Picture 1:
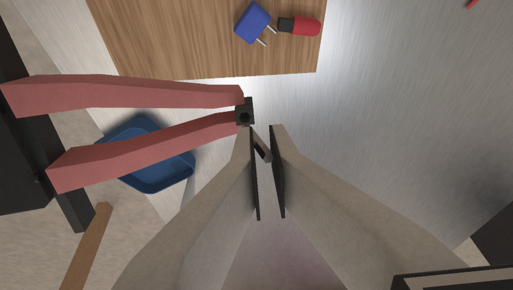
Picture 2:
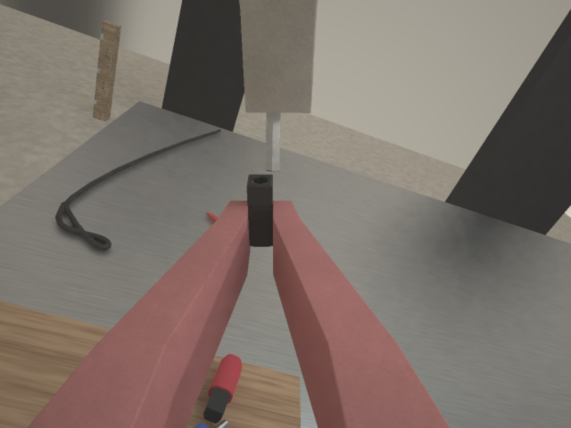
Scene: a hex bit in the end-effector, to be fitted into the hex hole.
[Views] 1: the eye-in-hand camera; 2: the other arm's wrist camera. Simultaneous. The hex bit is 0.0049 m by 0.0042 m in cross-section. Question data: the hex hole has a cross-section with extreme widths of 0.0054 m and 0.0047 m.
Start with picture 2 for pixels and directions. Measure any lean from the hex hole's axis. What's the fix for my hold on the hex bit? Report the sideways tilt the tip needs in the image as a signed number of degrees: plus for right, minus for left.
2°

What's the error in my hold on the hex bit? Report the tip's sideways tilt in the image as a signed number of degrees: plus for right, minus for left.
-2°

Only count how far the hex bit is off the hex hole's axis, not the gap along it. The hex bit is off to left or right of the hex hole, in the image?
Right

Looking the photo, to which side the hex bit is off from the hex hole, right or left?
Right

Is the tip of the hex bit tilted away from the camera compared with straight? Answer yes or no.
no

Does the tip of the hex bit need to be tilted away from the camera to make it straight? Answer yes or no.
yes

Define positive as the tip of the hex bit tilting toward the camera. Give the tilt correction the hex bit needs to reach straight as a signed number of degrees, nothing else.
-15
